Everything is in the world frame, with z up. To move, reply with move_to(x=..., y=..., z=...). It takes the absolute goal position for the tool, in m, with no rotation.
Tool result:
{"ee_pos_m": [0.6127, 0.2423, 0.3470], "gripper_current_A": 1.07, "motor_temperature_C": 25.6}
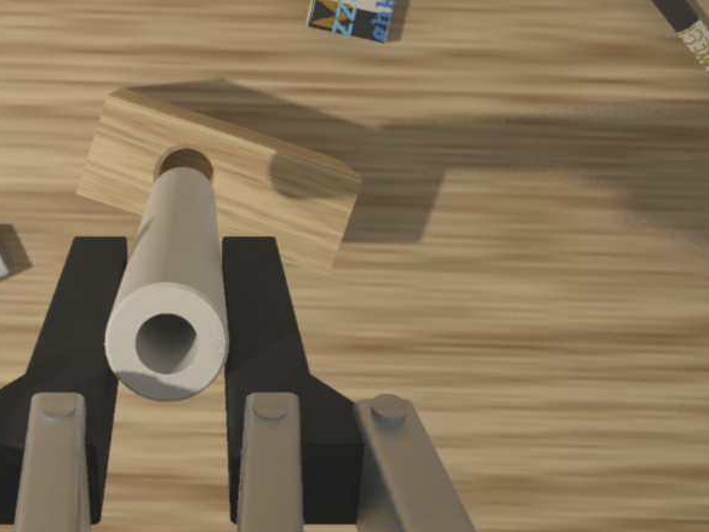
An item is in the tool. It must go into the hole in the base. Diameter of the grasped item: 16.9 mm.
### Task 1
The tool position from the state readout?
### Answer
[0.6127, 0.2423, 0.3470]

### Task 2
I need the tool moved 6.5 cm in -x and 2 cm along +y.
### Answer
move_to(x=0.5477, y=0.2623, z=0.3470)
